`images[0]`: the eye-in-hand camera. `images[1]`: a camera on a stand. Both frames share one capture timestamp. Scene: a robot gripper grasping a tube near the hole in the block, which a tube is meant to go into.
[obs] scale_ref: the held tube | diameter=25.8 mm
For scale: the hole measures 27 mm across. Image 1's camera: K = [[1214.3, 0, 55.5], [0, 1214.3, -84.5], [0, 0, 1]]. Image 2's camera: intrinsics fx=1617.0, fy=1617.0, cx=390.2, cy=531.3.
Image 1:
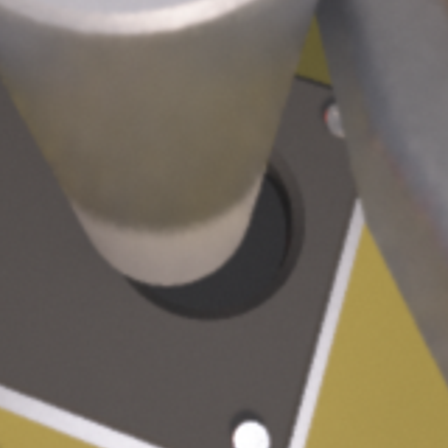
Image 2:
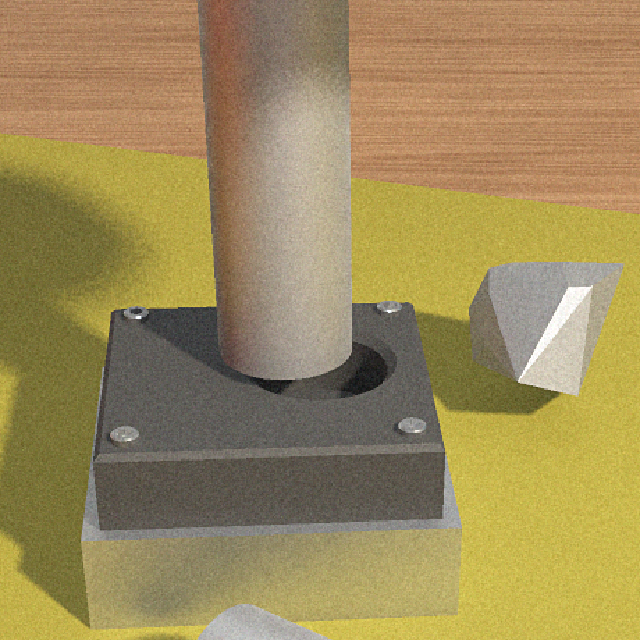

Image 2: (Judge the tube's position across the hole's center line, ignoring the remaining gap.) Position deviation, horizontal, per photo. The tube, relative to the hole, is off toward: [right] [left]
Left
